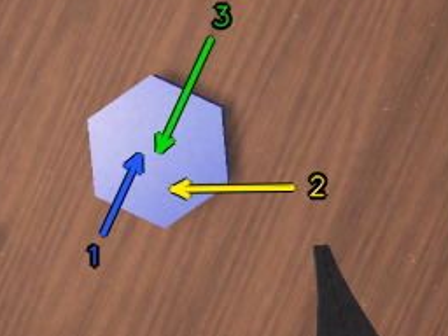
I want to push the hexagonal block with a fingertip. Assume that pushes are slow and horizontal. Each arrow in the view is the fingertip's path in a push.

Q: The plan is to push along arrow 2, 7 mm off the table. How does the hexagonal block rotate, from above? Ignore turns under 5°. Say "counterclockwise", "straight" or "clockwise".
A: clockwise
